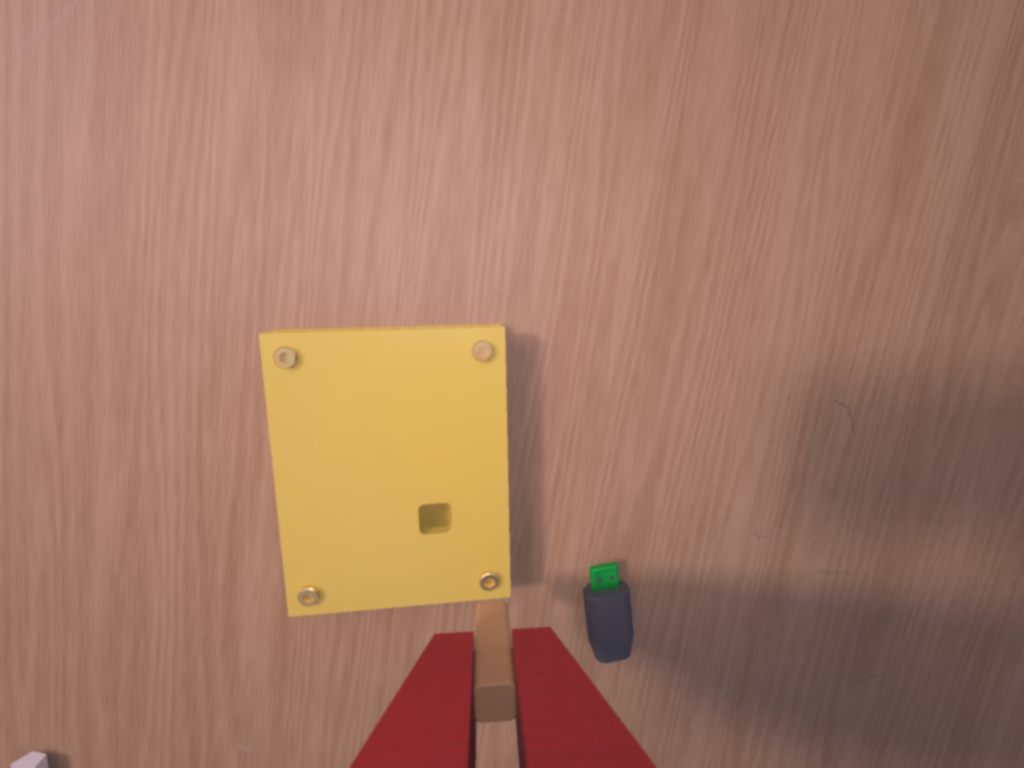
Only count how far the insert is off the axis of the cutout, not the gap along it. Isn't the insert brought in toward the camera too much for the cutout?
No

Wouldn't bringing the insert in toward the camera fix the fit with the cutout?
Yes

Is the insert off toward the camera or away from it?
away

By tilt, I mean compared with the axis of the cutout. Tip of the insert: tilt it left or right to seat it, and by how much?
Left by 4°

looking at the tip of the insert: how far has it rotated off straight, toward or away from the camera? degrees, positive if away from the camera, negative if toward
+5°

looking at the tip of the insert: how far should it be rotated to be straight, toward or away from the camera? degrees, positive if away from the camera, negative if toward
-5°

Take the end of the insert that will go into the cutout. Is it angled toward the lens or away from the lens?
Away from the lens

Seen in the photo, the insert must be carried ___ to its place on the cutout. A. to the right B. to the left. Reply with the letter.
B

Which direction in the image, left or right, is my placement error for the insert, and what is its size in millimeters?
Right, 12.1 mm
